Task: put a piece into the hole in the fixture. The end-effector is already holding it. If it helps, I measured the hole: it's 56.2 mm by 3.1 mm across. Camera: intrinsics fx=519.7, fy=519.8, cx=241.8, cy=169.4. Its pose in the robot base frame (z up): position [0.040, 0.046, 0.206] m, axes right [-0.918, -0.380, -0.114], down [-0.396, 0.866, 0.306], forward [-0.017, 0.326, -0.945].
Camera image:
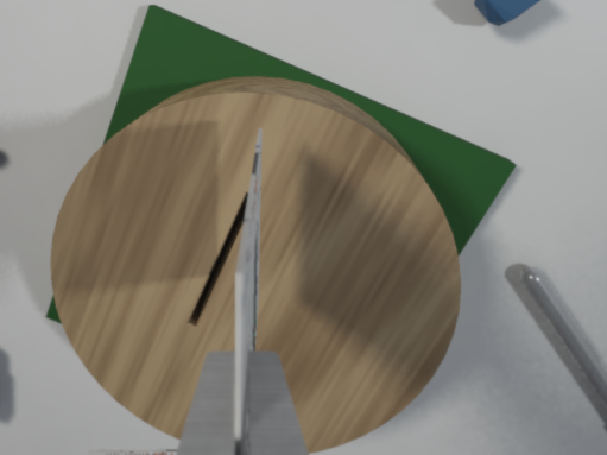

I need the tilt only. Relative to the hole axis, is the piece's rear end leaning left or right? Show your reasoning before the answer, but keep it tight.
Tip at (258, 217)
50 mm back along its center line: (250, 308)
If it were straight, that would be at (238, 312)
The difference has a component of 10.5 px right
At about 4.89 px/mm, that's 10.5 / 4.89 = 2.1 mm
Its rear end leans asin(2.1 / 50) = 2° that way, so its tip points left
Answer: right

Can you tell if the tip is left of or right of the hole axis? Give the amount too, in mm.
8.0 mm right

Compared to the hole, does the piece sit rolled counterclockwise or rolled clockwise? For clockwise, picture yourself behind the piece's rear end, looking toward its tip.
counterclockwise

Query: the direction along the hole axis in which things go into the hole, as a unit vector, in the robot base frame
[0.00, 0.00, -1.00]

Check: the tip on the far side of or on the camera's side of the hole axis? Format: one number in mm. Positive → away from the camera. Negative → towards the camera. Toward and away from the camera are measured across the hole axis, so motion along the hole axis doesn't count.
-29.2

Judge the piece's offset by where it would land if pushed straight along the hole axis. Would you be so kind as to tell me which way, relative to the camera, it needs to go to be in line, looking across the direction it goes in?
Away from the camera

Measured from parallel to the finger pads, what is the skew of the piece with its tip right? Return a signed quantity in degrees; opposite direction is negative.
4

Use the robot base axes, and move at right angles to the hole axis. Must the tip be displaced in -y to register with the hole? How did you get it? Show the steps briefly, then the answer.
Move right ≈ -8.0 mm, along [-0.99, -0.14, 0.00]
Move away from the camera ≈ 29.2 mm, along [-0.14, 0.99, 0.00]
y: -8.0 × -0.14 + 29.2 × 0.99 = 30.0 mm
Answer: no

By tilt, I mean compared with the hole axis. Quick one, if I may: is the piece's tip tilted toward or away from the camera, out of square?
Away

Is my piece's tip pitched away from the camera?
Yes.
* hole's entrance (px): (219, 263)
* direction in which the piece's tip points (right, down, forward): [0.06, -0.29, 0.96]
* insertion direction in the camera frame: [0.11, -0.31, 0.95]
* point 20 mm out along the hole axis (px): (209, 294)
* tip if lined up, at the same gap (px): (210, 292)
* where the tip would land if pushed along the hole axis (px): (263, 194)
